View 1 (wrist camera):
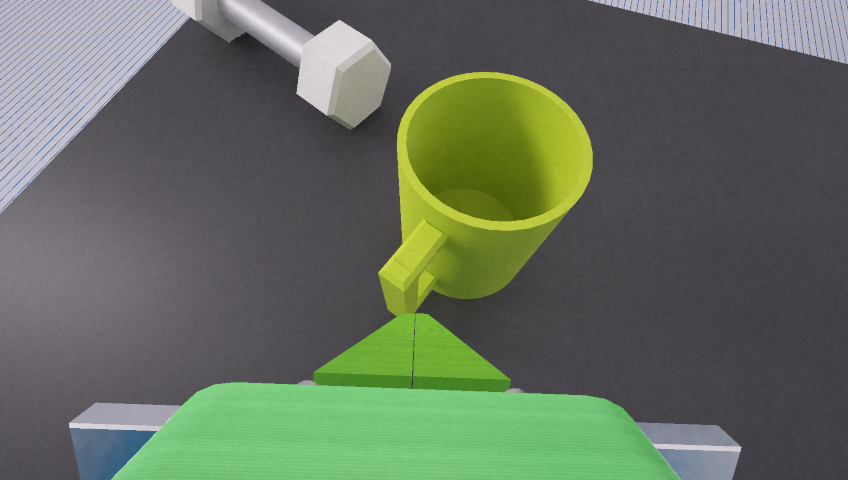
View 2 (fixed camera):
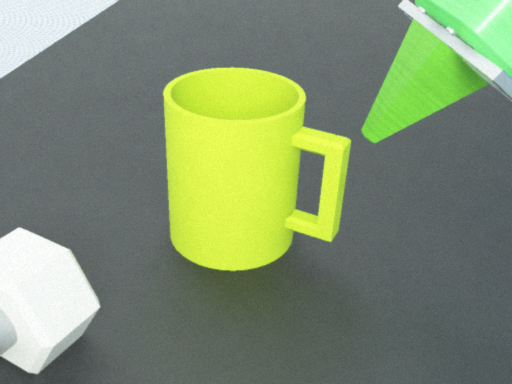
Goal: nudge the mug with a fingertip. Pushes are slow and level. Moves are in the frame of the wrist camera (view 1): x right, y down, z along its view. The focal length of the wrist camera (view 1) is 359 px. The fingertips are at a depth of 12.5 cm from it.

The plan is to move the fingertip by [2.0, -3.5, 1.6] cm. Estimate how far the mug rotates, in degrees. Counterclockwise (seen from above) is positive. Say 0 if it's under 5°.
0
